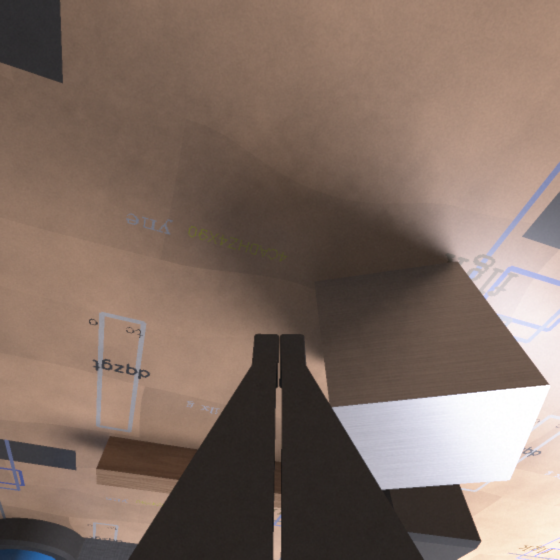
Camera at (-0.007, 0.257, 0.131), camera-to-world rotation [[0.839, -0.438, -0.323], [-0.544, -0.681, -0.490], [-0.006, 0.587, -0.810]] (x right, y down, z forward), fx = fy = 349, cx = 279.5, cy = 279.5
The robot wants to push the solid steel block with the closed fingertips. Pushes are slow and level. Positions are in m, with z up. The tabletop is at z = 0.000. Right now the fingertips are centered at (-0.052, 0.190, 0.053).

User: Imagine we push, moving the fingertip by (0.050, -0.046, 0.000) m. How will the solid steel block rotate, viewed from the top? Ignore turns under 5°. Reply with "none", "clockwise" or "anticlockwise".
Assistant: clockwise

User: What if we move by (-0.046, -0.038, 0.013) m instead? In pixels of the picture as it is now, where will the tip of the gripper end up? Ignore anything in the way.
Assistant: (233, 471)

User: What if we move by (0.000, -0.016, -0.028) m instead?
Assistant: (301, 315)

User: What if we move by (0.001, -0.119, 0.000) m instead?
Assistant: (415, 488)

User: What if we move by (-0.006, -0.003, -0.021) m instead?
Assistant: (272, 312)

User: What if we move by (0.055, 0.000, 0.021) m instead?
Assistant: (492, 317)

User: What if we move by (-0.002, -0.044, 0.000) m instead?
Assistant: (337, 412)
